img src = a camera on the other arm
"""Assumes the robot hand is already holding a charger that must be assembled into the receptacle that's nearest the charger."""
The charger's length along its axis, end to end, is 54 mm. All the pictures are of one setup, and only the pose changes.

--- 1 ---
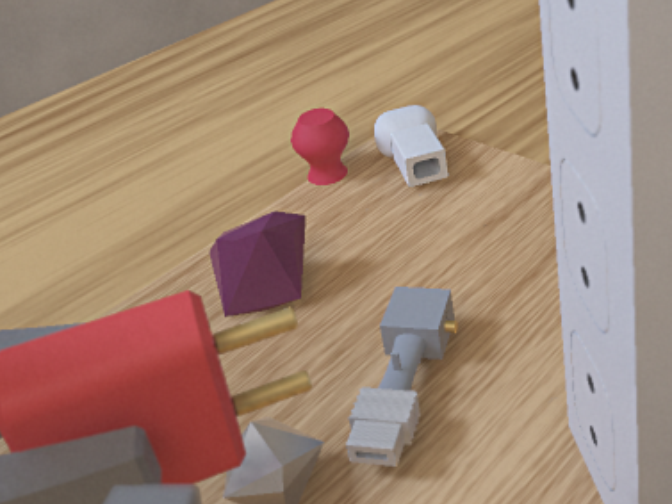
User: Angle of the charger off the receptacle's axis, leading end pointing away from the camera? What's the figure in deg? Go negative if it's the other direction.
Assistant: 7
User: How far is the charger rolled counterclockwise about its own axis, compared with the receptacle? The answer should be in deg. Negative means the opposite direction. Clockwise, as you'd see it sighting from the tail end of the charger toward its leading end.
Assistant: -7
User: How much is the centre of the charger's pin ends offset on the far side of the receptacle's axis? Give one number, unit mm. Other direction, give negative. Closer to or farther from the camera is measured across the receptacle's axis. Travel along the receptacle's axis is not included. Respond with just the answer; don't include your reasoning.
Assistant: -16
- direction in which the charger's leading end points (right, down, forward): [0.92, -0.26, 0.29]

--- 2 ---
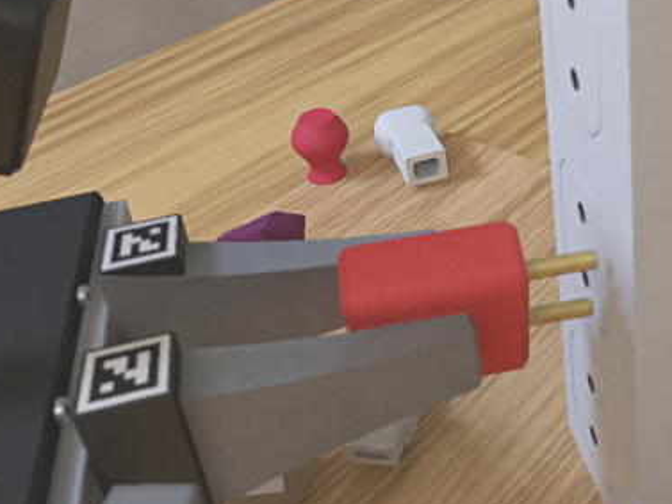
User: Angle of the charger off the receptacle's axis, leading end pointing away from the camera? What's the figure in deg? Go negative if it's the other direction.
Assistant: -4
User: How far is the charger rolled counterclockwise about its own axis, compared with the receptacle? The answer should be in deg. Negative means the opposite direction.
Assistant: -18
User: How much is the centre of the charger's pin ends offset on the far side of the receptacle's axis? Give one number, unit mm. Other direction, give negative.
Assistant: -11
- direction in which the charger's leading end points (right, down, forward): [0.98, -0.15, 0.08]

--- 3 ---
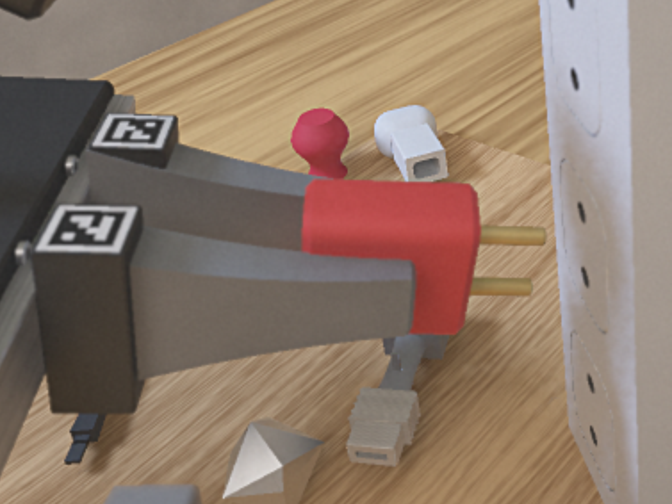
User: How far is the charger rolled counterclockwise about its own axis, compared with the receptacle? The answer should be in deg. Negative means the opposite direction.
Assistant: -15
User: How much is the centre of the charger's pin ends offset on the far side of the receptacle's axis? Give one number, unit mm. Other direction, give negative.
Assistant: 1
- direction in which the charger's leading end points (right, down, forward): [0.99, 0.04, 0.12]

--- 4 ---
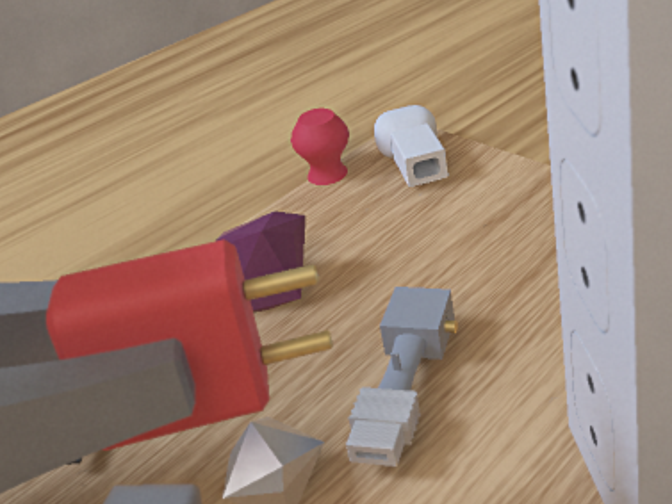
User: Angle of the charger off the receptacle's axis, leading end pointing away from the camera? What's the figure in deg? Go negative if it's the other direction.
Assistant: 0
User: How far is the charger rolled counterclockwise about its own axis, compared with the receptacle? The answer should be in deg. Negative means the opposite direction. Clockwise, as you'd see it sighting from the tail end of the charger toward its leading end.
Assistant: 0
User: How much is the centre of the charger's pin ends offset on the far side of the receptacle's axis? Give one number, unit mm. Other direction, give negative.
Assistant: 0
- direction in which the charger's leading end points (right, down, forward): [0.97, -0.20, 0.16]

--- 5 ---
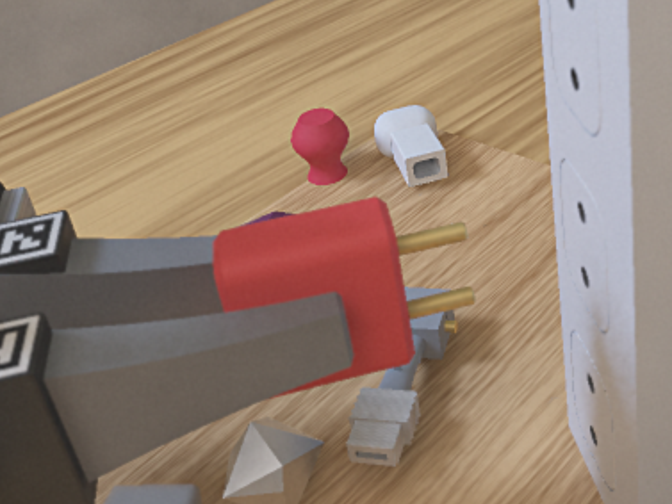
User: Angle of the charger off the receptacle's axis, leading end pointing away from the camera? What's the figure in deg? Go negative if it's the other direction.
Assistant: 0
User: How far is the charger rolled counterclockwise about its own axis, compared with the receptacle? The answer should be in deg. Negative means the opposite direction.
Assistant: -2
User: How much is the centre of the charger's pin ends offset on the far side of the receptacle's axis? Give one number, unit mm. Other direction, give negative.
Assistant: -2
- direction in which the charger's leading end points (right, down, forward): [0.97, -0.20, 0.16]

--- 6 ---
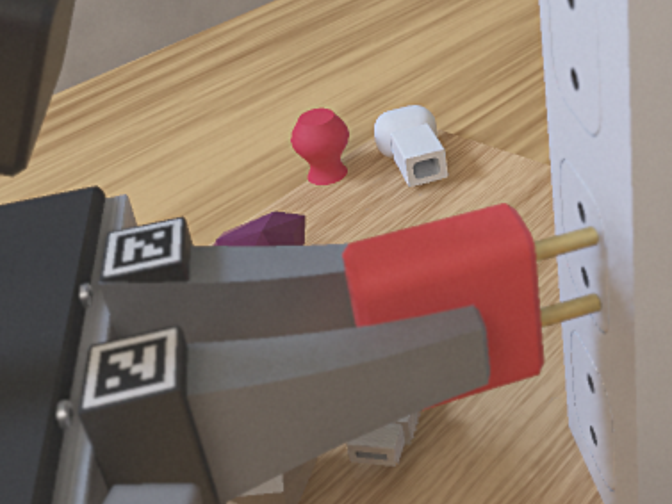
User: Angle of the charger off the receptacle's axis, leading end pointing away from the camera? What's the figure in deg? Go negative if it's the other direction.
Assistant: 2
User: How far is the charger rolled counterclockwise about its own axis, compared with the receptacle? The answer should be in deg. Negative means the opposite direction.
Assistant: -1
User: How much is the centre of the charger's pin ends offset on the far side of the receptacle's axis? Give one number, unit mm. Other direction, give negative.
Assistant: -11
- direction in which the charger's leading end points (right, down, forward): [0.95, -0.22, 0.21]

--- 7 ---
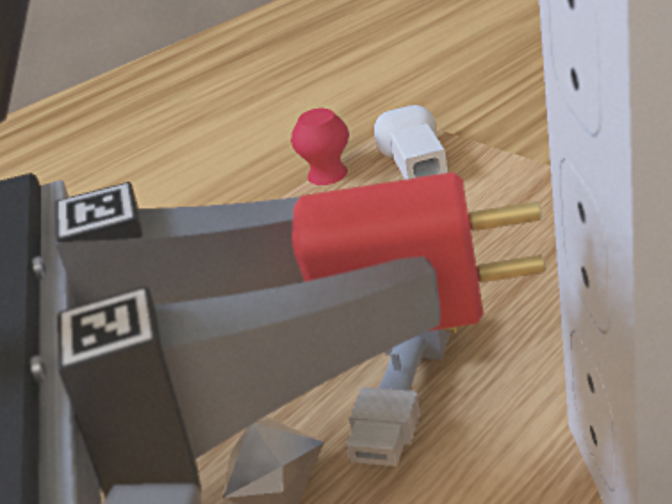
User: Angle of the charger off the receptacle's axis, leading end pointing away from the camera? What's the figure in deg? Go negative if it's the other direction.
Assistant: -8
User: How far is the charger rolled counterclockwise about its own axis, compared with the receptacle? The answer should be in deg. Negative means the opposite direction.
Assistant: -13
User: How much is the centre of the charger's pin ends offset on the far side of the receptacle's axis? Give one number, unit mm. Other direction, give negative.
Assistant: -3
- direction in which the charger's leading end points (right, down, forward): [0.99, -0.15, 0.01]

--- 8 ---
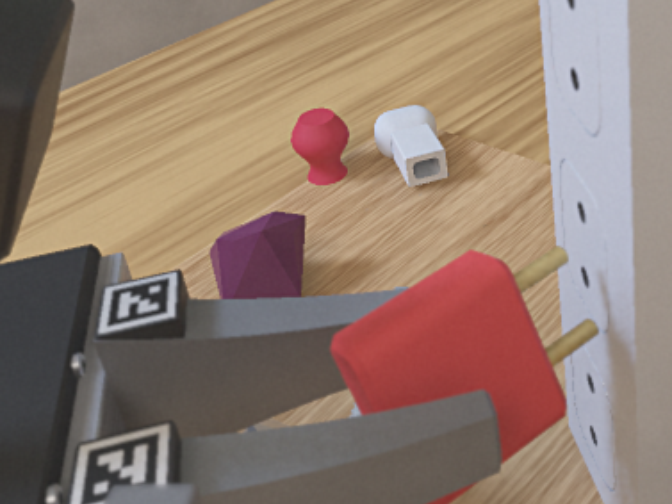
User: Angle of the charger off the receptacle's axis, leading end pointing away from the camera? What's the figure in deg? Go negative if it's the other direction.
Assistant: 12
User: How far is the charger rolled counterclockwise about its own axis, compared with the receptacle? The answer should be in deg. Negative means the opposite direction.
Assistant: 20
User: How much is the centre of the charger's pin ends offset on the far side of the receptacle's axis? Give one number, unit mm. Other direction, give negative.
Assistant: -8
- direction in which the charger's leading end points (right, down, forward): [0.80, -0.43, 0.41]
